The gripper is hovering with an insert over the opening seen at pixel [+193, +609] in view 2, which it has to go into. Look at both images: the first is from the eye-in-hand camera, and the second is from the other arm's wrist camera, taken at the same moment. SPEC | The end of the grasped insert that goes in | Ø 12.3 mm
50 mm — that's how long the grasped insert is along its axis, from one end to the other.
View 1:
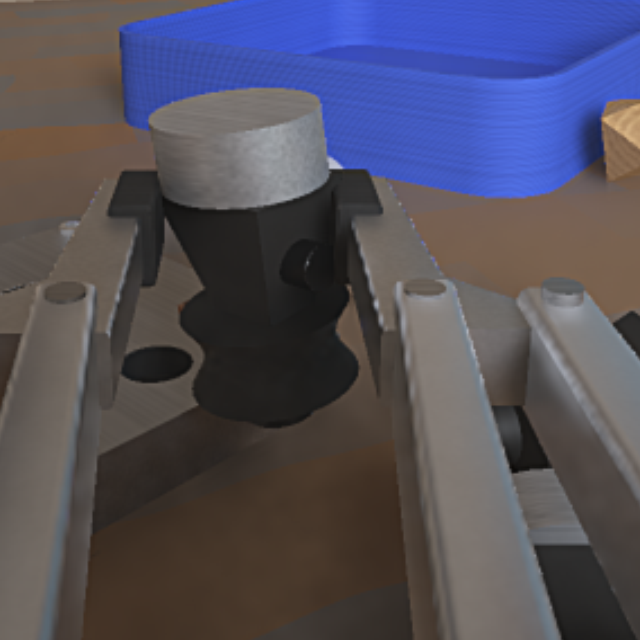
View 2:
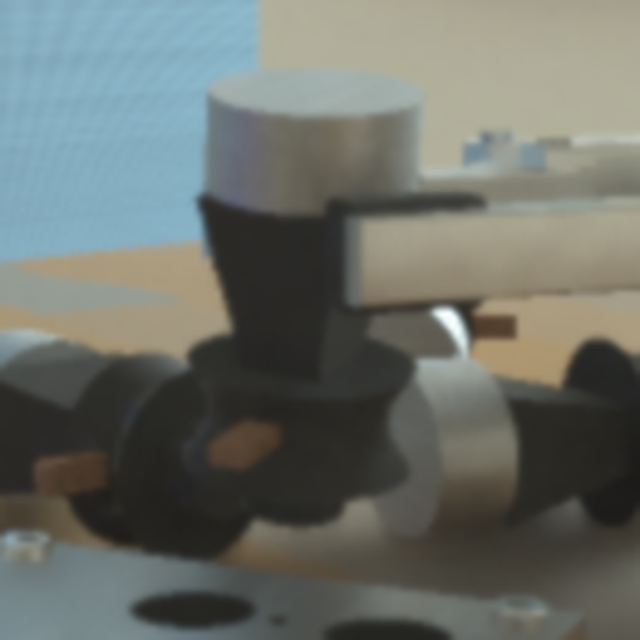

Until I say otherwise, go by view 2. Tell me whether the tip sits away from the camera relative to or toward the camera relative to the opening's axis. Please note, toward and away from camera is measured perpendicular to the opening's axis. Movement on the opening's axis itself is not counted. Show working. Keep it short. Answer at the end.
View 2: tip at [293, 509], opening at [193, 609]
View 1: tip at [280, 407], opening at [155, 363]
Let g be the gap along the axis, d the offset away from view 2's camera, and s the offset to the right in view 2
s ≈ 11.0 mm
In view 2 it looks 11.6 mm out along the axis: 0.95 g + 0.3 d - 0.01 s = 11.6
In view 1 it looks 19.4 mm across the axis (right is positive): 0.87 d - 0.5 s = 19.4
Solving: g = 3.3 mm, d = 28.6 mm
Final answer: Away

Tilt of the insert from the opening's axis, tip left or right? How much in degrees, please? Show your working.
Tip at [293, 509]
30 mm back along its center line: [307, 262]
If it were straight, that would be at [295, 255]
The difference has a component of 10.9 px right
At about 8.77 px/mm, that's 10.9 / 8.77 = 1.2 mm
Its top leans asin(1.2 / 30) = 2° that way, so its tip points left
Final answer: Left, 2 deg

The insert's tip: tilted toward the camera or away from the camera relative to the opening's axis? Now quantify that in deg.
Away, 6 deg

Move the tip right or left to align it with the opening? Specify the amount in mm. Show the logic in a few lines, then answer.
Tip at [293, 509], opening at [193, 609]
Gap along the axis ≈ 3.3 mm
Pushed straight in, it lands at [293, 537]
Its miss has a component of 99.0 px right
Scale that way ≈ 9.0 px/mm
Offset = 99.0 / 9.0 = 11.0 mm
Final answer: Left, 11.0 mm
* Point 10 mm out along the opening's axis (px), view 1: [152, 313]
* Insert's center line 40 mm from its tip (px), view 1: [242, 172]
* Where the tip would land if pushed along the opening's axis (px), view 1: [280, 425]
